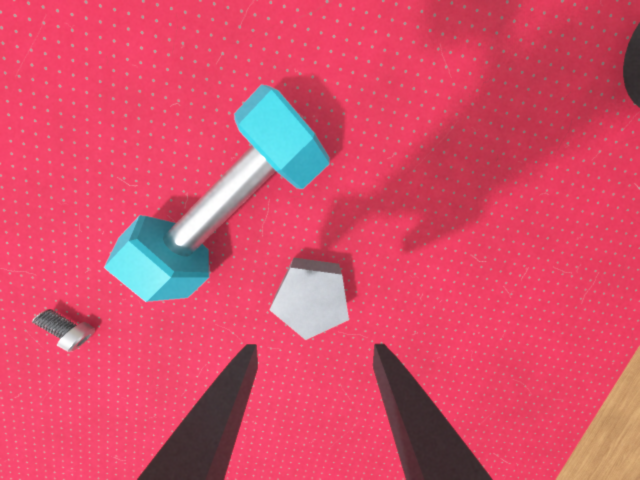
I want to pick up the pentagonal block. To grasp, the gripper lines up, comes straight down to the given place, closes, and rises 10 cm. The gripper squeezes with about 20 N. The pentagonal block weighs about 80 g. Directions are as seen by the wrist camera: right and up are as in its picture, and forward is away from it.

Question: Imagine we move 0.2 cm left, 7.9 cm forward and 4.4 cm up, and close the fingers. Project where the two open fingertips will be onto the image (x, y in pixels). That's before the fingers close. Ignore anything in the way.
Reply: (277, 264) and (351, 264)

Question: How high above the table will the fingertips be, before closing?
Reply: 1.2 cm

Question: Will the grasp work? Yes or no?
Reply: Yes
